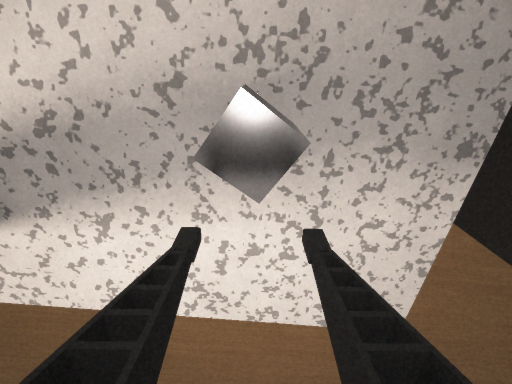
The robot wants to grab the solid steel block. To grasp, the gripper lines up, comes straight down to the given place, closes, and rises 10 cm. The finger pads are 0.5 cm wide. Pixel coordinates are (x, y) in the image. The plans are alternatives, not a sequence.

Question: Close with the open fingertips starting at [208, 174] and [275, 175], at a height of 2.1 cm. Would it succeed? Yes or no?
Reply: No

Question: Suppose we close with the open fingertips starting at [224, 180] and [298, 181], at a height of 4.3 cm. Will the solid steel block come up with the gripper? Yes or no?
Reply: No
